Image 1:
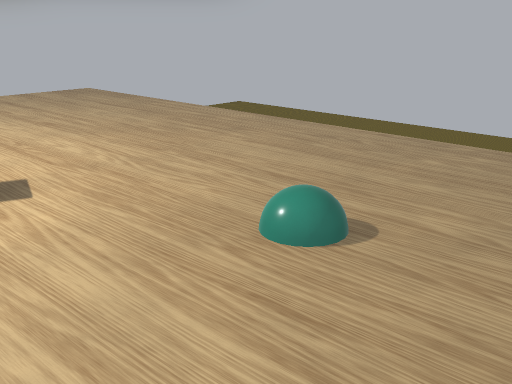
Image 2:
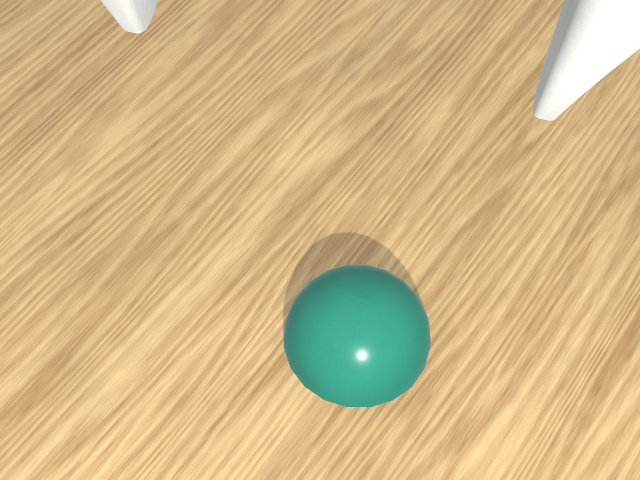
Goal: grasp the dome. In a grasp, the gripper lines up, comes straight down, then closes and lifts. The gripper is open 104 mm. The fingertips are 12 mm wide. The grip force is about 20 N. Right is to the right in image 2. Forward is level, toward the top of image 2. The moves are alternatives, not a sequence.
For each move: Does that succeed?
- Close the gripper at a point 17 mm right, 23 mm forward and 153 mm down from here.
No.
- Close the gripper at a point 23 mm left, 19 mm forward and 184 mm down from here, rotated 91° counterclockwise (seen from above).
No.
